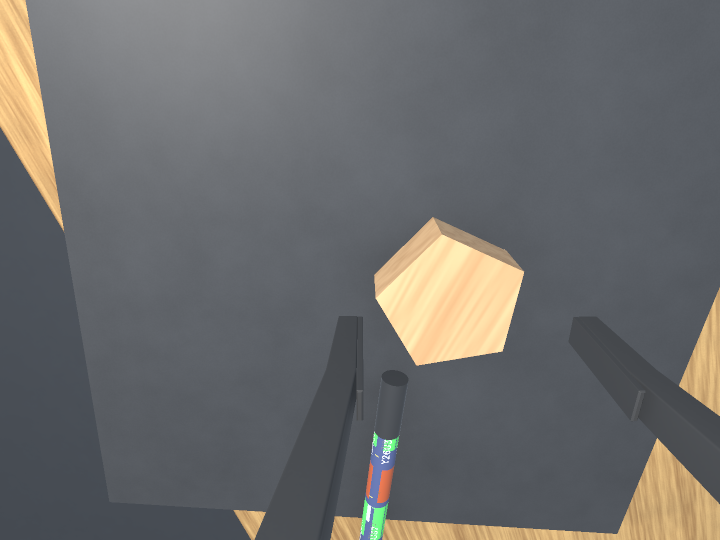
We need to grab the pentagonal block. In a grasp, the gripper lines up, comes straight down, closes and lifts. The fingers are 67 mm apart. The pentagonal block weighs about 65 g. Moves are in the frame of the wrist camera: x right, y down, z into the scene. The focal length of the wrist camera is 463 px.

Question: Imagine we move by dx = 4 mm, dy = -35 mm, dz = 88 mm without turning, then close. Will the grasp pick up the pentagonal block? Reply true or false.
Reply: false
